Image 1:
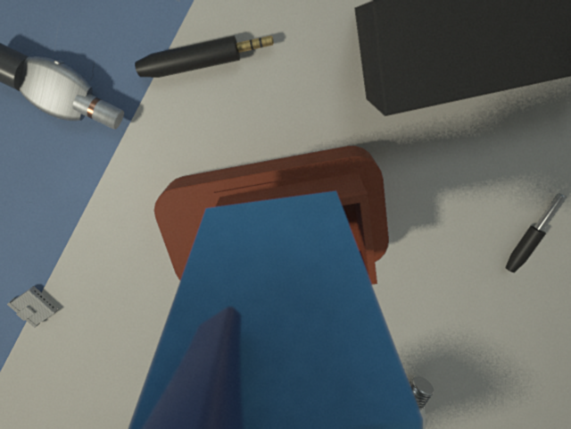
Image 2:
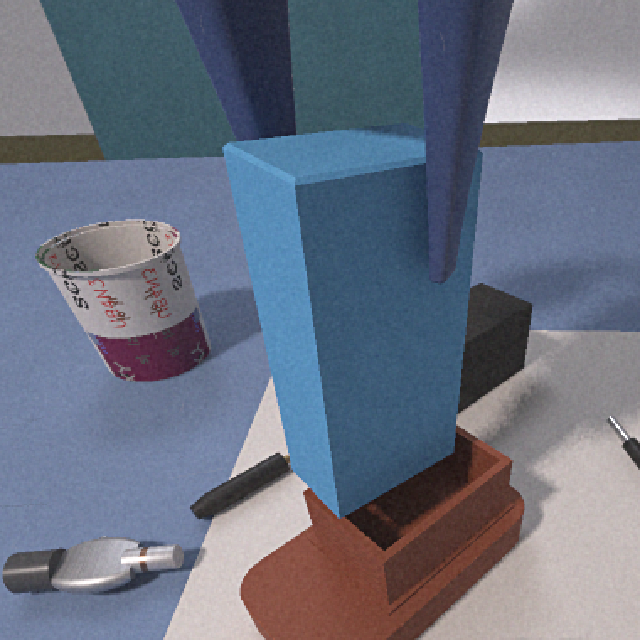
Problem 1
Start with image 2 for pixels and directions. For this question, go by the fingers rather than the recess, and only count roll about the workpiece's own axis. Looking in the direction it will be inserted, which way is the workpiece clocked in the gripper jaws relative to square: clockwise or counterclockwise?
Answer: Clockwise

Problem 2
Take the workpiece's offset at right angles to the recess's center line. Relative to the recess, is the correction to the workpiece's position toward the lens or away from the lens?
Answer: Toward the lens

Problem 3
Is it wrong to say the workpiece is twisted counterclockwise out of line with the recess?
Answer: Yes

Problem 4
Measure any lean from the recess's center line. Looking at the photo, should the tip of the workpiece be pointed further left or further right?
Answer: It should be pointed further right.

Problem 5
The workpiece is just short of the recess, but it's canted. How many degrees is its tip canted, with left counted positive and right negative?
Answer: +3°

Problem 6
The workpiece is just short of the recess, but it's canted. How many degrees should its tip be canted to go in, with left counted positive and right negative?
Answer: -3°

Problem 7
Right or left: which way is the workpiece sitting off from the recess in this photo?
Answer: left

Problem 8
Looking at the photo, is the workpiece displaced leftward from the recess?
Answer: Yes

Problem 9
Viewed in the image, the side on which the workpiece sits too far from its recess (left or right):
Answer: Left
